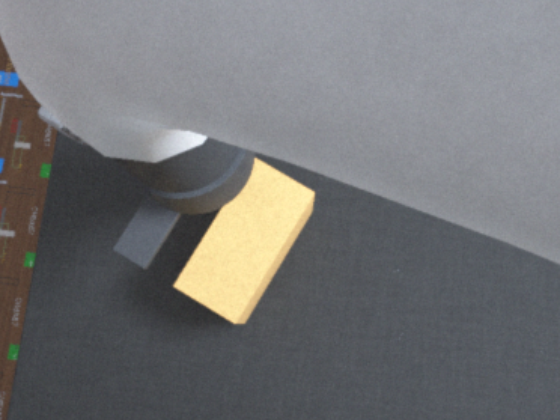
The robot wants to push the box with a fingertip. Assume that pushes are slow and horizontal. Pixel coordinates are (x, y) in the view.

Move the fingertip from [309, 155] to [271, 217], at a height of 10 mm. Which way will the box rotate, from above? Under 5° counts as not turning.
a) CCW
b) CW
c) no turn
c
